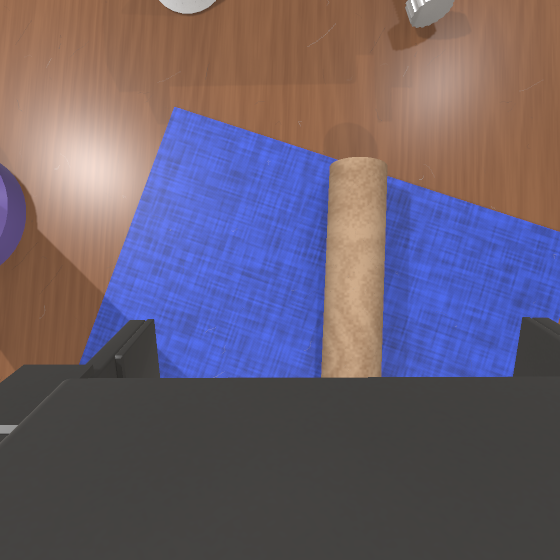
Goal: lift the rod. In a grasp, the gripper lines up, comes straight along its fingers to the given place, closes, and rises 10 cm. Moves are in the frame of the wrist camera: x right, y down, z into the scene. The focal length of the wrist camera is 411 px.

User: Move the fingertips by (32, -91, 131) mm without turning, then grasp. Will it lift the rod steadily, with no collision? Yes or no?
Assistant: Yes

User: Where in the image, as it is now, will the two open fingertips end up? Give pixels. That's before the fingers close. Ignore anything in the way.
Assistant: (270, 168) and (446, 166)

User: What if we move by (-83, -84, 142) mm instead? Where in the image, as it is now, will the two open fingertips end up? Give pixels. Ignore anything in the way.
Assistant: (95, 184) and (262, 182)

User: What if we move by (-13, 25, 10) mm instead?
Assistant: (129, 418) and (460, 418)
